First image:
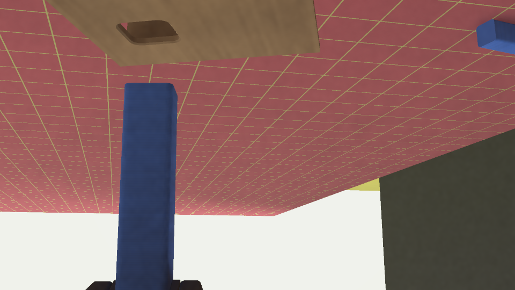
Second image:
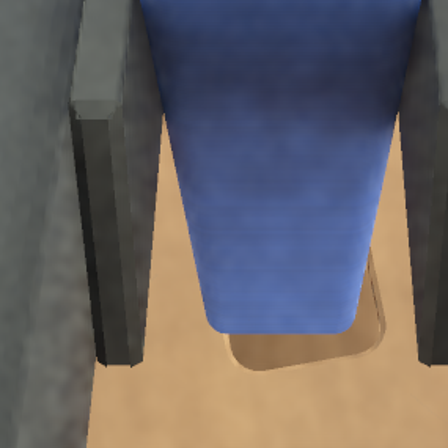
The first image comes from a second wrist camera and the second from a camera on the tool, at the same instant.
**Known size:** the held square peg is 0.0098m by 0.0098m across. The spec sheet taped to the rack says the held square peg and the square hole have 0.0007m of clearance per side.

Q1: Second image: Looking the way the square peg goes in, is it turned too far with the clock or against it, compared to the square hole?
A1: With it
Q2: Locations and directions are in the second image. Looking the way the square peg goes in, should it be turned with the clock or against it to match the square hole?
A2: Against it
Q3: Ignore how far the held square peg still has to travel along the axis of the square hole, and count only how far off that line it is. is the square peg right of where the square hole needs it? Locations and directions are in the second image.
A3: no
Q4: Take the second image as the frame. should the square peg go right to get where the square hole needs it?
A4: yes
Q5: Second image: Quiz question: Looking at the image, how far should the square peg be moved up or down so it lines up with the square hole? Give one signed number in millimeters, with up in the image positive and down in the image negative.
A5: +1 mm
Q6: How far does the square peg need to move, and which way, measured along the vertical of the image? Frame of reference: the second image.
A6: 1 mm toward the top
